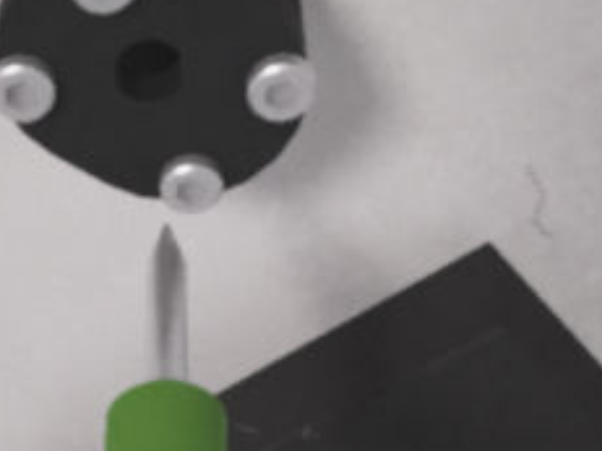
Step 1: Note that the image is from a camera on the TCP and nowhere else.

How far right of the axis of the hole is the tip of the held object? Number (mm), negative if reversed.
1.8

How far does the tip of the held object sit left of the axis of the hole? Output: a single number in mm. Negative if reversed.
-1.8

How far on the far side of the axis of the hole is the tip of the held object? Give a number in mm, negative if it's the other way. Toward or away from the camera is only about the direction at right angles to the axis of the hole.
13.3

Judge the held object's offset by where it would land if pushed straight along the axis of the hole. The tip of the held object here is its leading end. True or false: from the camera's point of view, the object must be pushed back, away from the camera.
False

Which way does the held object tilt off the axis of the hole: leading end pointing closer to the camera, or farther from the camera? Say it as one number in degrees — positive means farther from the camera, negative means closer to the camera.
2

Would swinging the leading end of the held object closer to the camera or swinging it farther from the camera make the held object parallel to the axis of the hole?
closer

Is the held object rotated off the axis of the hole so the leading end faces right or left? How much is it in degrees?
0°

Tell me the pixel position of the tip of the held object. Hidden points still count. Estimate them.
(166, 225)

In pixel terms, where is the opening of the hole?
(149, 71)

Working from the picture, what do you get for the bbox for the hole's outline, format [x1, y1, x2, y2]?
[113, 39, 185, 102]

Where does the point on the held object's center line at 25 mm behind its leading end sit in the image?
(165, 412)

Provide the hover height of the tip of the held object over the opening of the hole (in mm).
6.2 mm

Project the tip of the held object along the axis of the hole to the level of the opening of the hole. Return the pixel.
(166, 183)
